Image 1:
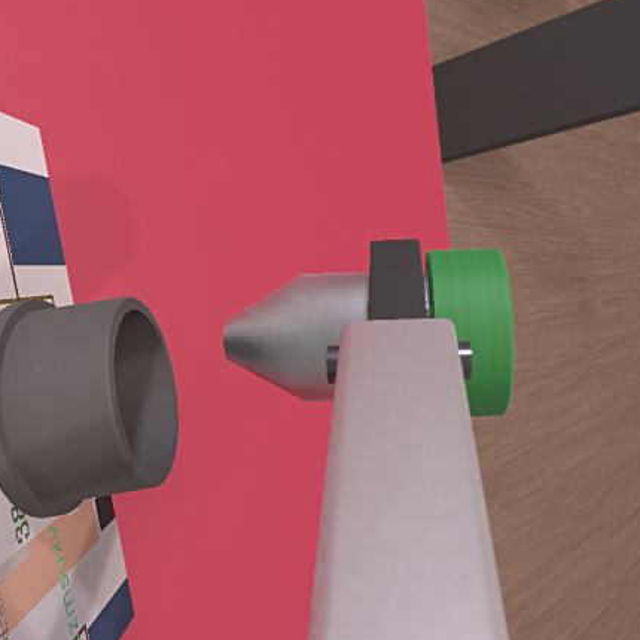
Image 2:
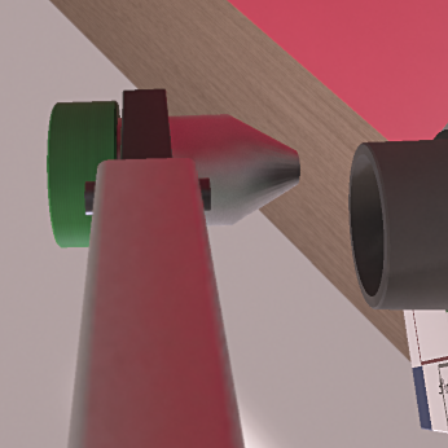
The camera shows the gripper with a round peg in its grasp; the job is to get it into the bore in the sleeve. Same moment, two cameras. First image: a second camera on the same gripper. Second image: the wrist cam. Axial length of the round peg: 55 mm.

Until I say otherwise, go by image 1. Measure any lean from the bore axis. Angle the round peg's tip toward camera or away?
toward

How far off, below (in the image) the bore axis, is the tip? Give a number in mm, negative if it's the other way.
-6.9

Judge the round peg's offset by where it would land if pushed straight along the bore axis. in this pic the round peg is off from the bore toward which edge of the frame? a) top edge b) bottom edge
a

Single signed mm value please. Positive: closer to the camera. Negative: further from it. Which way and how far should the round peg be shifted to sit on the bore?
14.8

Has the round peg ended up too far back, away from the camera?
Yes

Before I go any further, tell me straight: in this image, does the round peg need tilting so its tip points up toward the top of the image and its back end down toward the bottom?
No
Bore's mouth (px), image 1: [147, 389]
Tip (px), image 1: [228, 340]
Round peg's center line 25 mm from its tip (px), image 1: [351, 336]
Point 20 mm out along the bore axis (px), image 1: [257, 371]
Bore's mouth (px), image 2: [365, 224]
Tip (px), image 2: [295, 167]
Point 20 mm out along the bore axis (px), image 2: [268, 226]
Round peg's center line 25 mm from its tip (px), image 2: [187, 170]
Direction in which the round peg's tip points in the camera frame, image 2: [1.00, -0.03, -0.02]
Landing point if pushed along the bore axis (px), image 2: [352, 165]
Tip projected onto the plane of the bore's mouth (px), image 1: [167, 350]

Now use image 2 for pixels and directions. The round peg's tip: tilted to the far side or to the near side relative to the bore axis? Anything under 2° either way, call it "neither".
Far side

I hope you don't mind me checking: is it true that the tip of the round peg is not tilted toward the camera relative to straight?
Yes
